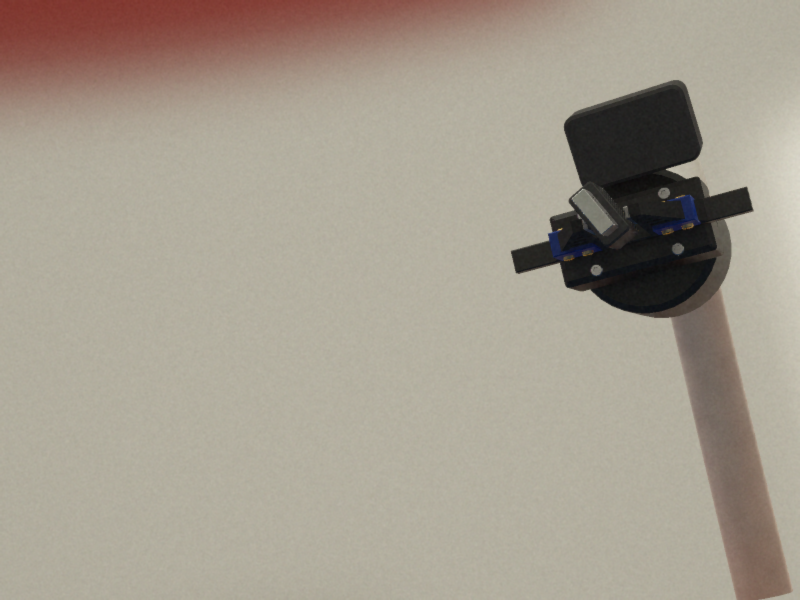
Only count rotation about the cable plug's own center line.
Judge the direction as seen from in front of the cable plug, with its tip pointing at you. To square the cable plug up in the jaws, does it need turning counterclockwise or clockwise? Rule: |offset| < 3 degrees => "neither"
Clockwise
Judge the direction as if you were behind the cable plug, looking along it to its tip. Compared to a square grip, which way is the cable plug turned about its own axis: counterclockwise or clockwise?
Clockwise
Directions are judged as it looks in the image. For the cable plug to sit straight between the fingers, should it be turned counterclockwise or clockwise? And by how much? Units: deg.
26 degrees clockwise
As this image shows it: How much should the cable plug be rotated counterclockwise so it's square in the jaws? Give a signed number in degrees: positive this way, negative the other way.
-26
